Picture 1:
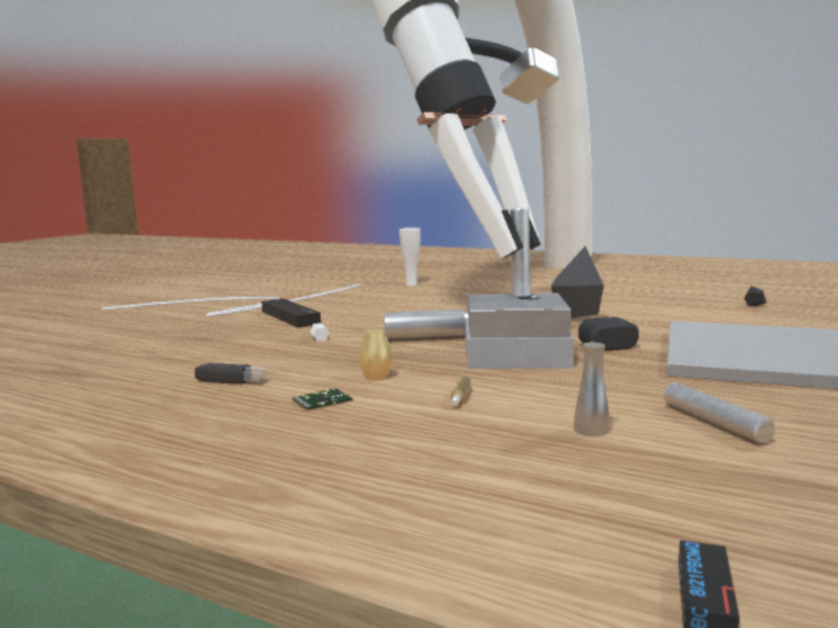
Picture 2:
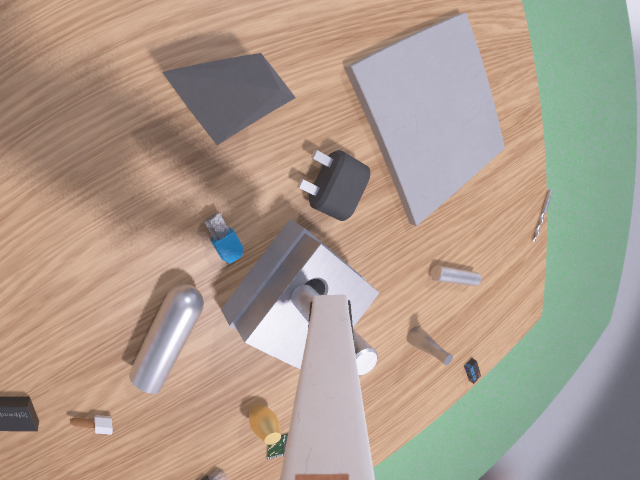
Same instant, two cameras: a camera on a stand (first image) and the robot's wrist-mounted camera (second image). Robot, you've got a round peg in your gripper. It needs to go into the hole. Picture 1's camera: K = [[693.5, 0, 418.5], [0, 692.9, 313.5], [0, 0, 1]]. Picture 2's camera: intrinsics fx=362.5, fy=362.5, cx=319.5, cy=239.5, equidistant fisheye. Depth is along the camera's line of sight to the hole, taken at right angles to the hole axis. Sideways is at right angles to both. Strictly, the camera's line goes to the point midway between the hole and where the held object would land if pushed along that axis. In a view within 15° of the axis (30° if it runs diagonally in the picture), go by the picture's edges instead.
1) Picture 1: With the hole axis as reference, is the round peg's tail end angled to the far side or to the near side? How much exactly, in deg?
1° to the far side
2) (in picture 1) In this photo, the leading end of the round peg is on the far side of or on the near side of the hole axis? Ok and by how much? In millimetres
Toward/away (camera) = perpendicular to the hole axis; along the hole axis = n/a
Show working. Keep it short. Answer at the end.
Picture 1: tip at [521, 295], hole at [529, 297]
Picture 2: tip at [302, 295], hole at [314, 292]
Let g be the gap along the axis, d the offset away from picture 1's camera, and s the offset to the right in picture 1
s ≈ -6.7 mm
In picture 1 it looks 1.5 mm out along the axis: 0.98 g + 0.19 d = 1.5
In picture 2 it looks -4.3 mm out along the axis: 0.62 g - 0.79 d = -4.3
Solving: g = 0.4 mm, d = 5.8 mm
Final answer: 5.8 mm to the far side
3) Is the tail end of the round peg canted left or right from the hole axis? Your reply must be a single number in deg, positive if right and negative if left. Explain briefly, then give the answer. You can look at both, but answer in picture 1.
Tip at [521, 295]
50 mm back along its center line: [520, 237]
If it were straight, that would be at [522, 237]
The difference has a component of 2.2 px left
At about 1.2 px/mm, that's 2.2 / 1.2 = 1.8 mm
Its tail end leans asin(1.8 / 50) = 2° that way, so its tip points right
Final answer: -2
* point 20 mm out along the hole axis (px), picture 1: [529, 274]
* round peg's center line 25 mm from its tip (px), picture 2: [319, 314]
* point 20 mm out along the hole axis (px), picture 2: [329, 306]
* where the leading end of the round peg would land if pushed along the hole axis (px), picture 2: [301, 295]
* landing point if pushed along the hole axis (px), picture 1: [521, 296]
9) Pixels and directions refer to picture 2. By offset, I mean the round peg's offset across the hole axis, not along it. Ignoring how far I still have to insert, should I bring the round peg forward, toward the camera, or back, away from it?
I should bring it back.
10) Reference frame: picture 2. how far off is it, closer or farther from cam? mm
closer, 5.7 mm
